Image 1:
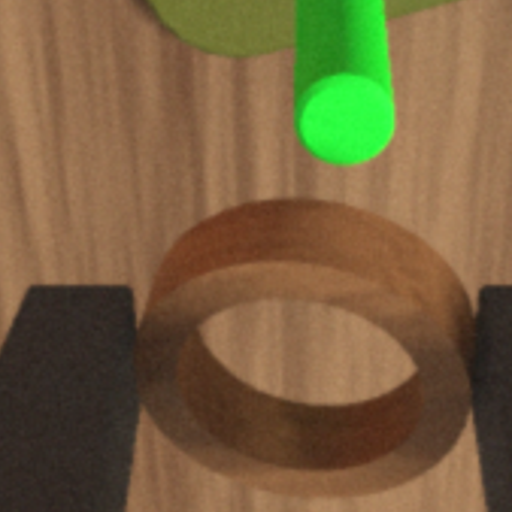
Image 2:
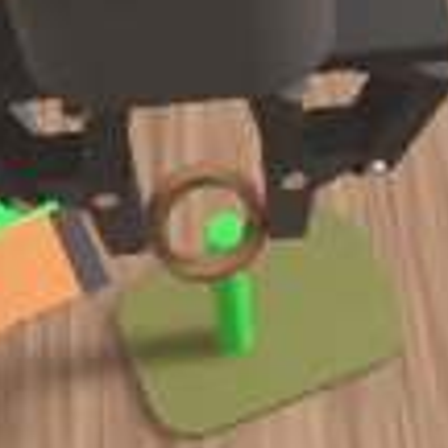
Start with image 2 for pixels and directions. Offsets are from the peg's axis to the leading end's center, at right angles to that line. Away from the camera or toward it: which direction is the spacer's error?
Toward the camera.
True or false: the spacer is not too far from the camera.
True
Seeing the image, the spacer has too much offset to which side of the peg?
The left
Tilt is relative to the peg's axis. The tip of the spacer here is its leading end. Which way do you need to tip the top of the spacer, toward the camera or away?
away
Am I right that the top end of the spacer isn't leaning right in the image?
Yes
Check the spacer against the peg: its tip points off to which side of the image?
Right
